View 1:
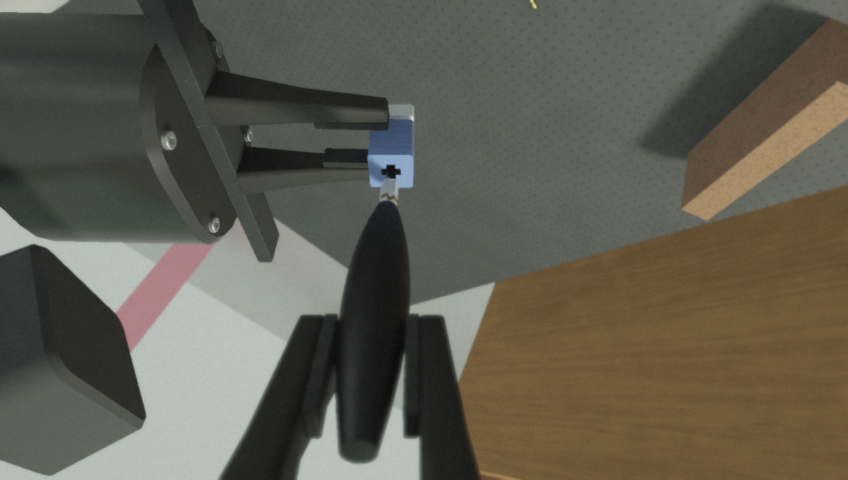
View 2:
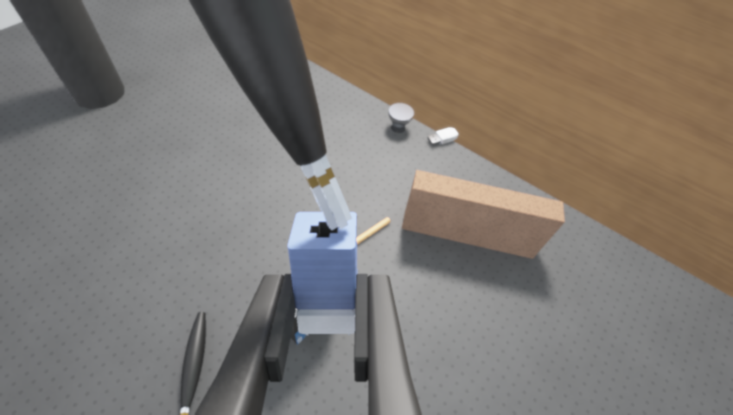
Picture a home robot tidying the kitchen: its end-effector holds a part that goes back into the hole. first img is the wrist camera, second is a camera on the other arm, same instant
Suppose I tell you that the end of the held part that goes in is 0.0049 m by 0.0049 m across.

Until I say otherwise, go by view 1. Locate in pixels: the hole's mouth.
(390, 171)
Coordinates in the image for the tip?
(390, 184)
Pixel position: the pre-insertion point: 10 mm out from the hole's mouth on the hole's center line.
(389, 196)
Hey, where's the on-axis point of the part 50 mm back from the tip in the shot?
(377, 292)
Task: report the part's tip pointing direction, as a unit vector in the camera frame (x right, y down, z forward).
[-0.01, -0.55, 0.83]
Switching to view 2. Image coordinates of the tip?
(340, 222)
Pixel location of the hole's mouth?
(323, 229)
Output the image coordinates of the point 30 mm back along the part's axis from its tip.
(276, 79)
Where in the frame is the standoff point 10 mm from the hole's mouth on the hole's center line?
(321, 186)
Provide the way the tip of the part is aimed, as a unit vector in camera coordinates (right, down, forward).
[0.32, 0.80, 0.50]
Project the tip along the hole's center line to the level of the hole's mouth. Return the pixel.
(340, 230)
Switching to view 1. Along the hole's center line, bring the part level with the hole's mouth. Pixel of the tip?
(390, 180)
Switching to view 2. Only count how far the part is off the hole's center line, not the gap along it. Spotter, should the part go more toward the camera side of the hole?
No
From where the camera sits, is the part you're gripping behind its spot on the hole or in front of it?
In front
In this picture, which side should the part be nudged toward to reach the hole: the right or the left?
It should be nudged toward the left.
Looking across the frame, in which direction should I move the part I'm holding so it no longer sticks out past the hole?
To the left.
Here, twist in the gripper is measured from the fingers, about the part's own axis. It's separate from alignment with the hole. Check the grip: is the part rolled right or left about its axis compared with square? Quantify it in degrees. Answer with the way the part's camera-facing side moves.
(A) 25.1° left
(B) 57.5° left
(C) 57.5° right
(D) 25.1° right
D
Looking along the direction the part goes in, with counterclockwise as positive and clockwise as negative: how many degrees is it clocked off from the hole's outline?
25.1°
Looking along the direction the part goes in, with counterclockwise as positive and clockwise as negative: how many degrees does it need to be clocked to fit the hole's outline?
-25.1°
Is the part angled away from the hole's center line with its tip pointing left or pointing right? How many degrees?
right, 18.4°
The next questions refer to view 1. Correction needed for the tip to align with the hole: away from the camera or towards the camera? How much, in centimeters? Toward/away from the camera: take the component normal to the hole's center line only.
towards, 0.35 cm
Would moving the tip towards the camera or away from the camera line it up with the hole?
towards
